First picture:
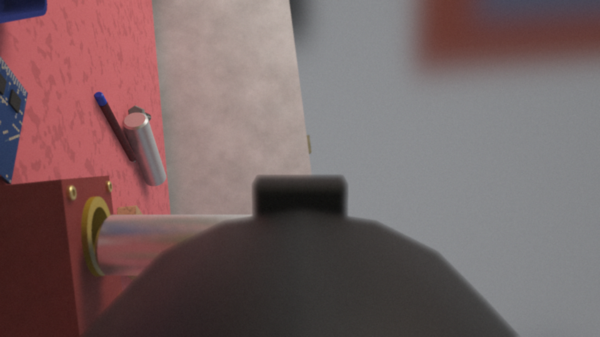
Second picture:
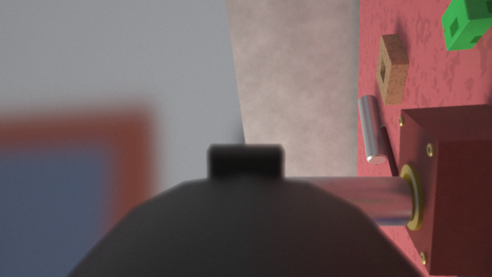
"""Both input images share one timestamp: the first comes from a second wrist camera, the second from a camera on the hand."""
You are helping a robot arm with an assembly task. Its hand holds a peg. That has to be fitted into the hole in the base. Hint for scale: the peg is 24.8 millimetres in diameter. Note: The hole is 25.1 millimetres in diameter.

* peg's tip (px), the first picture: [107, 244]
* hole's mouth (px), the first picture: [101, 235]
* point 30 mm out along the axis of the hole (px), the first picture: [172, 226]
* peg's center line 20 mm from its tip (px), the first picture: [155, 244]
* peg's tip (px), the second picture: [404, 201]
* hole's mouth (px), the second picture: [408, 196]
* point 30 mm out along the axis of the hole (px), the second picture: [349, 197]
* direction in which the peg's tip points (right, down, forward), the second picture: [1.00, 0.00, 0.00]
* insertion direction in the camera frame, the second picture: [0.98, -0.05, -0.18]
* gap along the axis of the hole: 4.7 mm
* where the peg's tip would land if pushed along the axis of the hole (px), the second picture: [414, 201]
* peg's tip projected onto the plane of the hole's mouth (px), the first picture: [95, 246]

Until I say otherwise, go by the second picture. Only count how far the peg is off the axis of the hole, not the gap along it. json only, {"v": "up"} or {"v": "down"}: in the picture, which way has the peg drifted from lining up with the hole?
{"v": "down"}

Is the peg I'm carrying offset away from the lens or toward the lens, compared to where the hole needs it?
It's offset toward the lens.

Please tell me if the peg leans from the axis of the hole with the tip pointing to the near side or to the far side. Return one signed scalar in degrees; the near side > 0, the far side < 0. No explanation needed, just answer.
-11

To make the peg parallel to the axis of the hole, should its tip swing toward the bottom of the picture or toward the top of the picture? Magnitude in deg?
up, 1°

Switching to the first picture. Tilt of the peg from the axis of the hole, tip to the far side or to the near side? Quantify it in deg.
far side, 8°

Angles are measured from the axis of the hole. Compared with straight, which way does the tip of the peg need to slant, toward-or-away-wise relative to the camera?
Toward the camera
